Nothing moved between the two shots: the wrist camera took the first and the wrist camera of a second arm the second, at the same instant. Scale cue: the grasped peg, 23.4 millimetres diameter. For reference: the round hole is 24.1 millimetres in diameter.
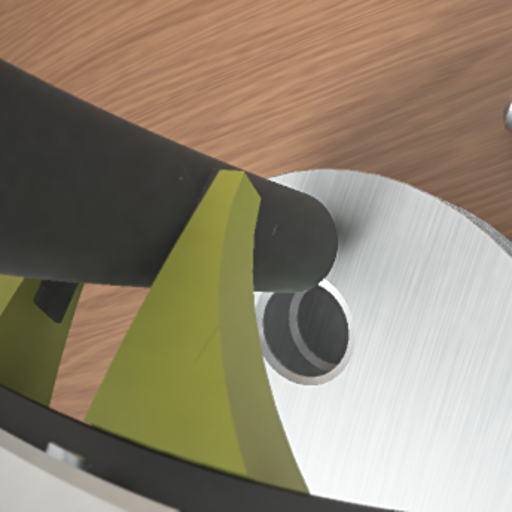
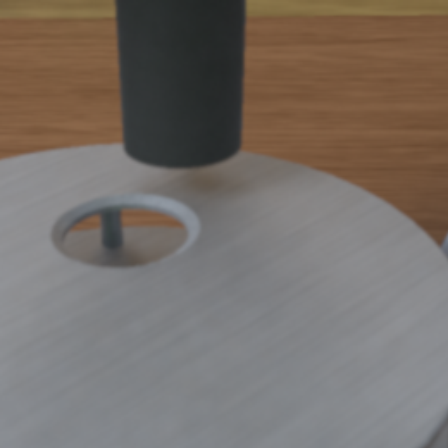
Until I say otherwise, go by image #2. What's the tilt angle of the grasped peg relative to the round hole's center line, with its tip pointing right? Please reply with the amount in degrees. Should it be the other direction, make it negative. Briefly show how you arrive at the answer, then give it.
Tip at [182, 144]
20 mm back along its center line: [181, 37]
If it were straight, that would be at [179, 38]
The difference has a component of 2.0 px right
At about 5.5 px/mm, that's 2.0 / 5.5 = 0.4 mm
Its back end leans asin(0.4 / 20) = 1° that way, so its tip points left
Answer: -1
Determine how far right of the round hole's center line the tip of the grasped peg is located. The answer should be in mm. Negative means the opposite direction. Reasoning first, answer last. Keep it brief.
Tip at [182, 144], round hole at [125, 228]
Gap along the axis ≈ 8.2 mm
Pushed straight in, it lands at [183, 182]
Its miss has a component of 60.8 px right
Scale that way ≈ 5.11 px/mm
Offset = 60.8 / 5.11 = 11.9 mm
Answer: 11.9
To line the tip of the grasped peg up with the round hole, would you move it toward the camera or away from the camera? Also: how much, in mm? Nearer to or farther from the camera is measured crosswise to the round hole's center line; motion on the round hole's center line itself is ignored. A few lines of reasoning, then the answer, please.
Image #2: tip at [182, 144], round hole at [125, 228]
Image #1: tip at [292, 241], round hole at [302, 329]
Let g be the gap along the axis, d the offset away from image #2's camera, and s the offset to the right in image #2
s ≈ 11.9 mm
In image #2 it looks 15.4 mm out along the axis: 0.88 g + 0.48 d - 0.02 s = 15.4
In image #1 it looks -20.0 mm across the axis (down is positive): -0.96 d - 0.27 s = -20.0
Solving: g = 8.2 mm, d = 17.5 mm
Answer: toward, 17.5 mm
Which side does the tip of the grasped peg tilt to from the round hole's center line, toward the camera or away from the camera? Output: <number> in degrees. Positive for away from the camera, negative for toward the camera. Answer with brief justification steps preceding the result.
If it were straight, the grasped peg would be seen about 66° from end-on
It's seen about 68° from end-on
Its back end leans 68 - 66 = 2° away from the camera, so its tip points toward the camera
Answer: -2
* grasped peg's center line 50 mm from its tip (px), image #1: [166, 215]
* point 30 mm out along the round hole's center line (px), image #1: [241, 340]
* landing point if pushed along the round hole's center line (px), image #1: [307, 243]
